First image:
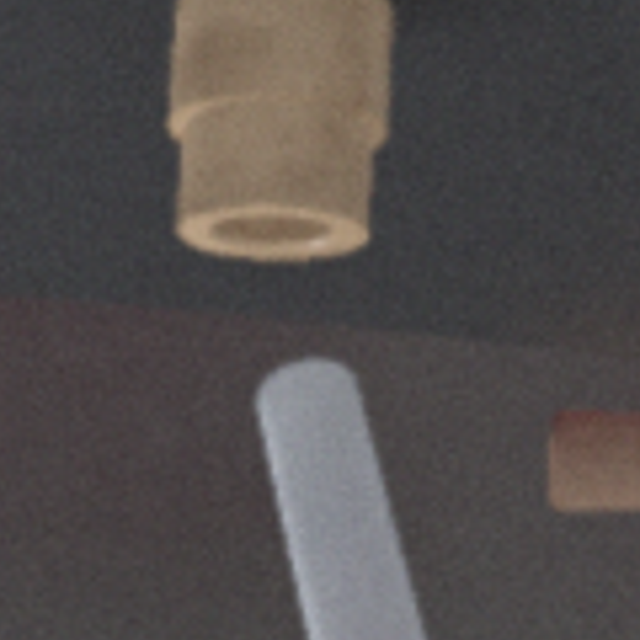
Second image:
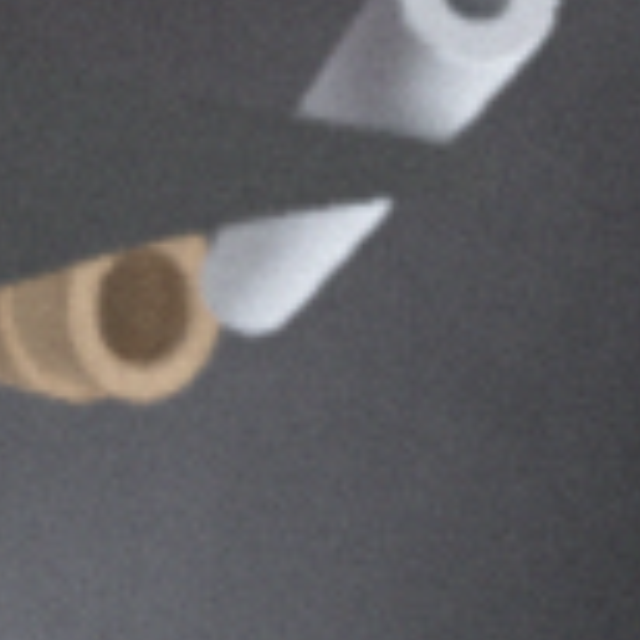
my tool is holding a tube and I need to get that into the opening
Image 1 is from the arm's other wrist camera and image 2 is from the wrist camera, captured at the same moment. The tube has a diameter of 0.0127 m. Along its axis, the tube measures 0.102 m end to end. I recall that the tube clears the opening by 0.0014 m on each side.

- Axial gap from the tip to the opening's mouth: 21.5 mm
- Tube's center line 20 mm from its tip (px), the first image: [336, 515]
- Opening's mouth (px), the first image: [272, 233]
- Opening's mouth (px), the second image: [147, 306]
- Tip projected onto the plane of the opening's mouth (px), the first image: [312, 233]
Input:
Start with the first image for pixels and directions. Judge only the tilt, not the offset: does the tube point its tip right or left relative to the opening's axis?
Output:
Left
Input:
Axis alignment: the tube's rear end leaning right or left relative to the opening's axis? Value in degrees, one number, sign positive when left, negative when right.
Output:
-11
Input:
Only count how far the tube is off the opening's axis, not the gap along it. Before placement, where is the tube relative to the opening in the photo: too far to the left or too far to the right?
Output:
It's too far to the right.
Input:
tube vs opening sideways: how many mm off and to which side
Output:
5.2 mm, right
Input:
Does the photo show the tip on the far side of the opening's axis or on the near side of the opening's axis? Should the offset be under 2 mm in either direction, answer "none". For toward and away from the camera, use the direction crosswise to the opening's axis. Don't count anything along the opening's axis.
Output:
none
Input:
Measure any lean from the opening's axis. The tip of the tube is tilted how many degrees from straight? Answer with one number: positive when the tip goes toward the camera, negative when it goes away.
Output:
-32°
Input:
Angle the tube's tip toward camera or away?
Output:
toward
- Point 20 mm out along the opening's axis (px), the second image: [240, 322]
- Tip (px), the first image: [306, 394]
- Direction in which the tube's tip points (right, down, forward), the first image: [-0.26, -0.83, 0.49]
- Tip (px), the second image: [251, 281]
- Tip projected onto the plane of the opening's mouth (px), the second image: [150, 266]
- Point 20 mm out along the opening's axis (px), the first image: [266, 383]
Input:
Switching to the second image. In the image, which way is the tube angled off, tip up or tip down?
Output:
Tip down
